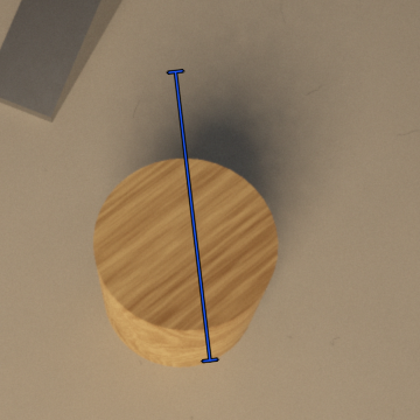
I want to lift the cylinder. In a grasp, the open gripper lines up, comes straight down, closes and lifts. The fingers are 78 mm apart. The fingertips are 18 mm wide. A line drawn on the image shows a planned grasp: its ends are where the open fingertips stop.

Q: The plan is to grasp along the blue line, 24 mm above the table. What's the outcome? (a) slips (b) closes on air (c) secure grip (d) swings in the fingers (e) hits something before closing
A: c
